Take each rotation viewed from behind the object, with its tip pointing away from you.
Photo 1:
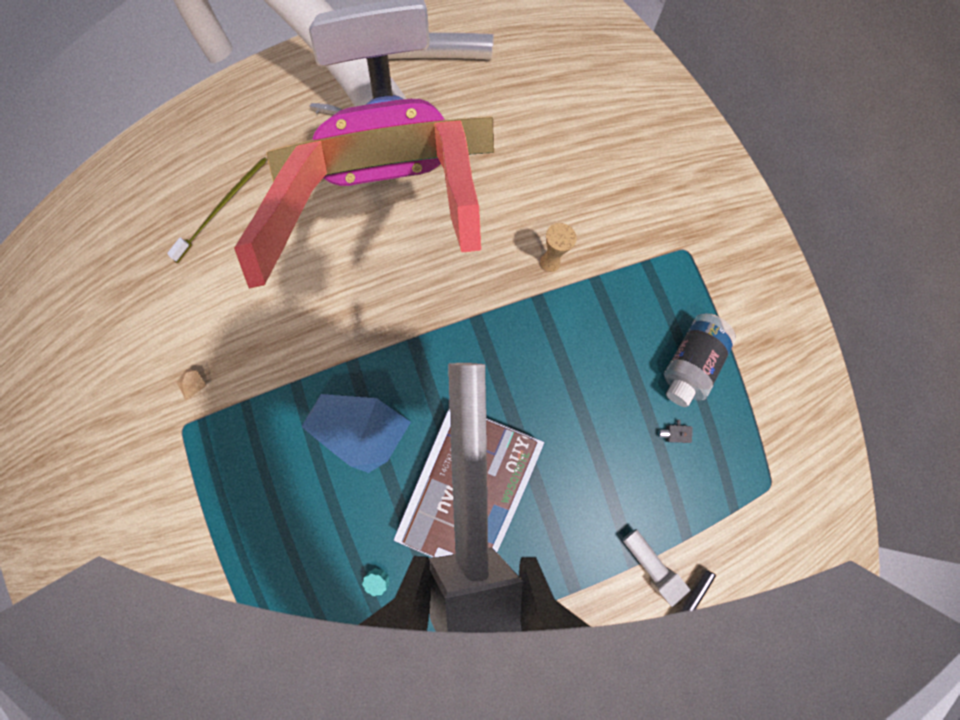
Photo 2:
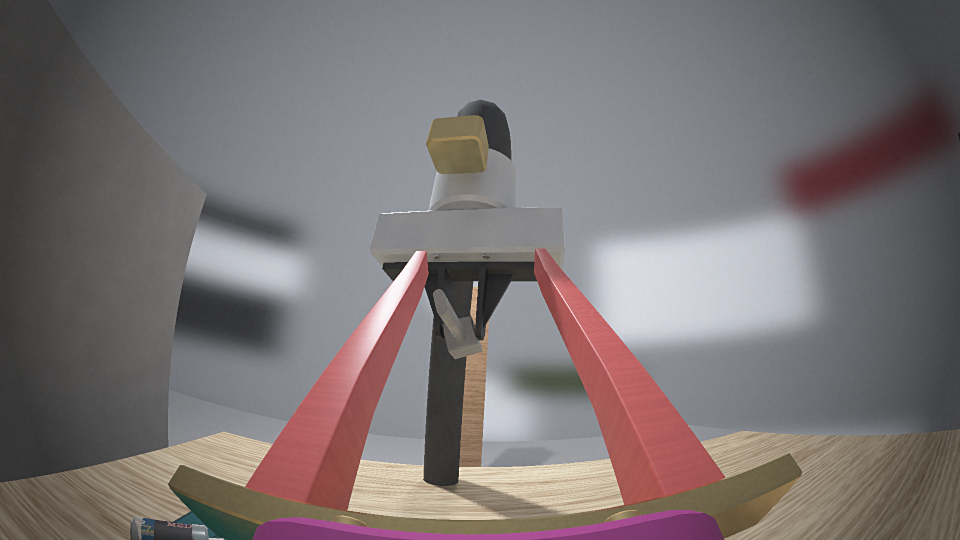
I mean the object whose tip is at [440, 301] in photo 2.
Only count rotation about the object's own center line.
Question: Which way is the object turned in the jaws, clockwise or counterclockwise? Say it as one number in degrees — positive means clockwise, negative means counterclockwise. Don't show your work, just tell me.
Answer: 20
